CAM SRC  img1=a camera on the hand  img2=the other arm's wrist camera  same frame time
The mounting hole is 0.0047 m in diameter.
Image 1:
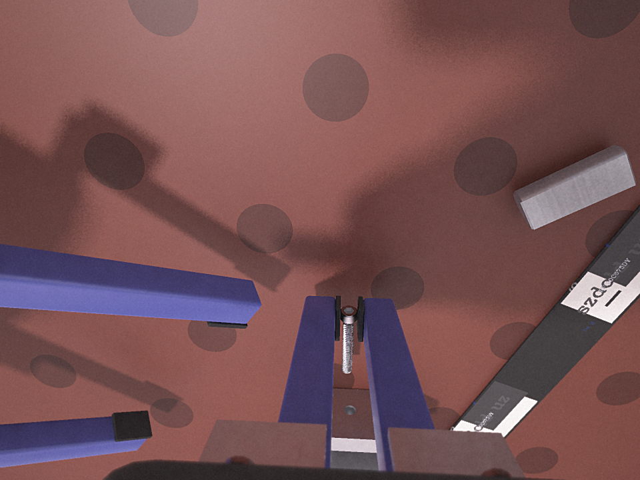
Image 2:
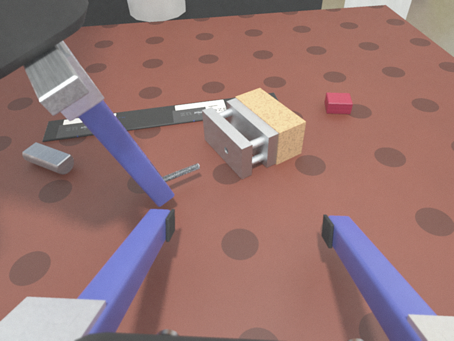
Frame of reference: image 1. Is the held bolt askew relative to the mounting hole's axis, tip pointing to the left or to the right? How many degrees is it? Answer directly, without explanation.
2 degrees right
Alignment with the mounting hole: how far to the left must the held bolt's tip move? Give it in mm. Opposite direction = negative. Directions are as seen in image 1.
-2.4
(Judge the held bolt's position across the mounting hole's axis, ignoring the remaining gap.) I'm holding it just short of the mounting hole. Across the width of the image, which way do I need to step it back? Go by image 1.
To the right.
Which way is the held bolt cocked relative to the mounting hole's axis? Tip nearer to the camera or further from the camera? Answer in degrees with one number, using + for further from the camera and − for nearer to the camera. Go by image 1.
4
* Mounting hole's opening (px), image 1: [350, 410]
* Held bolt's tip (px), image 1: [347, 369]
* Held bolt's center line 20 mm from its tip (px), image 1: [348, 332]
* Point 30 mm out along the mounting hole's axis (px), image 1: [354, 355]
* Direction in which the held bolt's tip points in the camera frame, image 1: [0.01, 0.83, 0.56]
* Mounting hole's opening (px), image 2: [226, 150]
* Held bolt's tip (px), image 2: [198, 166]
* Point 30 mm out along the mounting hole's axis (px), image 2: [184, 168]
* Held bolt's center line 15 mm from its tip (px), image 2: [176, 174]
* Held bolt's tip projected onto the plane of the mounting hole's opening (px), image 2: [228, 153]
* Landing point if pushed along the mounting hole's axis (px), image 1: [344, 407]
